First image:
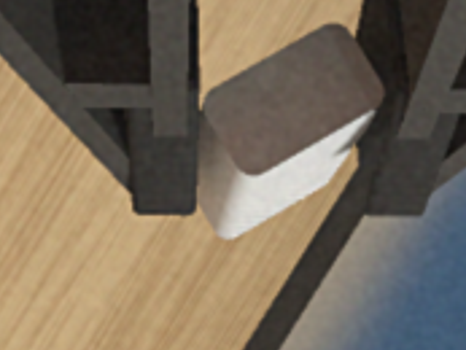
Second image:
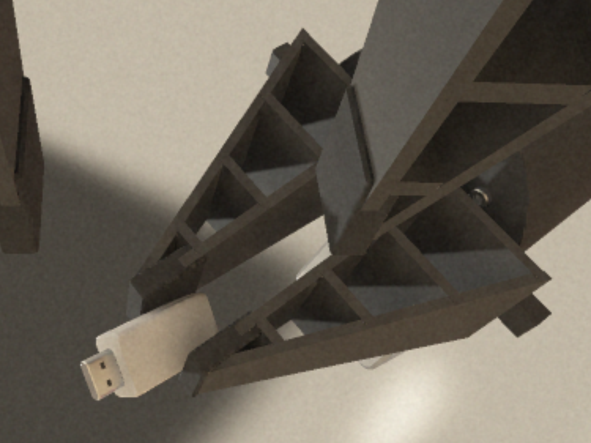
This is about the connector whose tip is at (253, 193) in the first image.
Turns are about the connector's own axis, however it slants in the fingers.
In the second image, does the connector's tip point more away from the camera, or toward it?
toward
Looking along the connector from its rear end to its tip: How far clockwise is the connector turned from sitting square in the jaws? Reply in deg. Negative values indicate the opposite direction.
-30.8
